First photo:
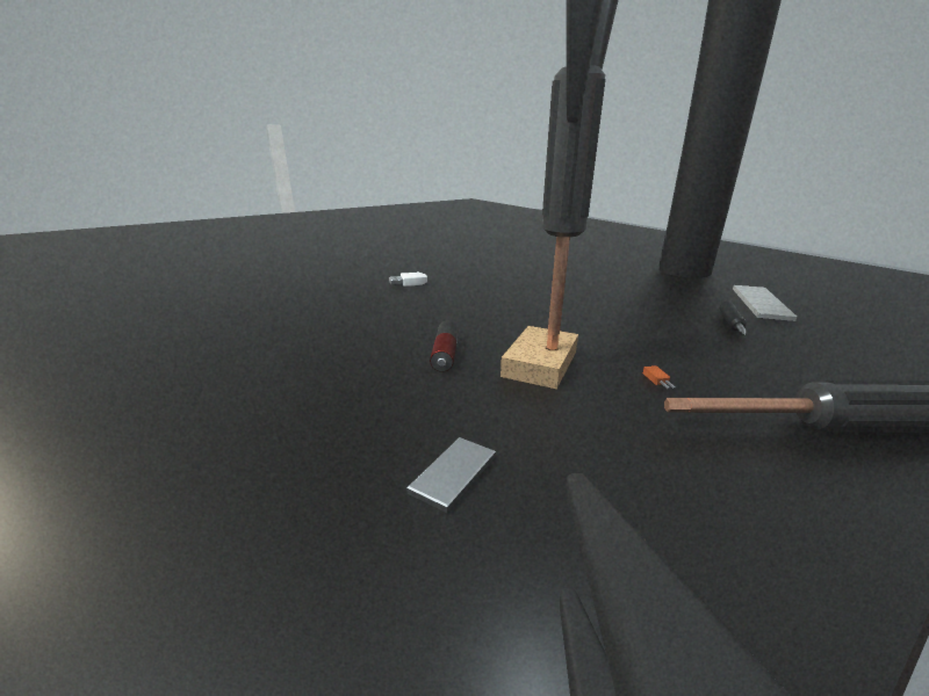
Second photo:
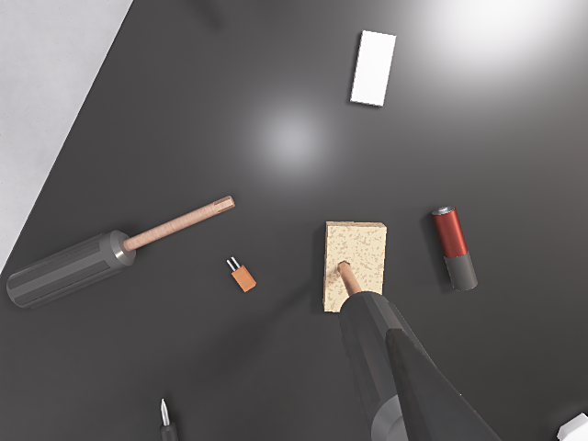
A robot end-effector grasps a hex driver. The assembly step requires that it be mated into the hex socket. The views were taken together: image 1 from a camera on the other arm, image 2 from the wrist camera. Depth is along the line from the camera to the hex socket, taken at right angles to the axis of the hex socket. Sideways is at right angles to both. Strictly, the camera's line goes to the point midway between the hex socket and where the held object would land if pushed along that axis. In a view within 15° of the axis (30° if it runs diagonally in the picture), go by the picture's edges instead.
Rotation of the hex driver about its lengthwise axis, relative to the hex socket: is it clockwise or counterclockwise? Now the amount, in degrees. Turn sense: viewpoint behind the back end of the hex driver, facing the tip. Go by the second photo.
counterclockwise, 1°

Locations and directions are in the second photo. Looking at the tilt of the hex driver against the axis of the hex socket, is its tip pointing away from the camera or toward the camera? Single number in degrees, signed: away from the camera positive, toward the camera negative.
+2

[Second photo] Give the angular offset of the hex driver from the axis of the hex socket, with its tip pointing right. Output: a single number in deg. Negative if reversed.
-1
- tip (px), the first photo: (552, 347)
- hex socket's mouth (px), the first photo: (552, 348)
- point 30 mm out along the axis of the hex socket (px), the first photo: (557, 301)
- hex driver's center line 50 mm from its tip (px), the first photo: (560, 267)
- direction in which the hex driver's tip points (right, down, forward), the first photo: [0.01, 0.88, 0.48]
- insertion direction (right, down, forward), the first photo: [-0.01, 0.89, 0.45]
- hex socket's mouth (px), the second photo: (343, 267)
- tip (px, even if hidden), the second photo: (343, 267)
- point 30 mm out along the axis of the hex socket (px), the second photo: (351, 285)
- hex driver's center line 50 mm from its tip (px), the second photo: (357, 298)
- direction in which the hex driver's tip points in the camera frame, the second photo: [0.00, -0.17, 0.99]
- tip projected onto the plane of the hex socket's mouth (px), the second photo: (343, 267)
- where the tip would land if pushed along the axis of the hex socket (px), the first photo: (552, 348)
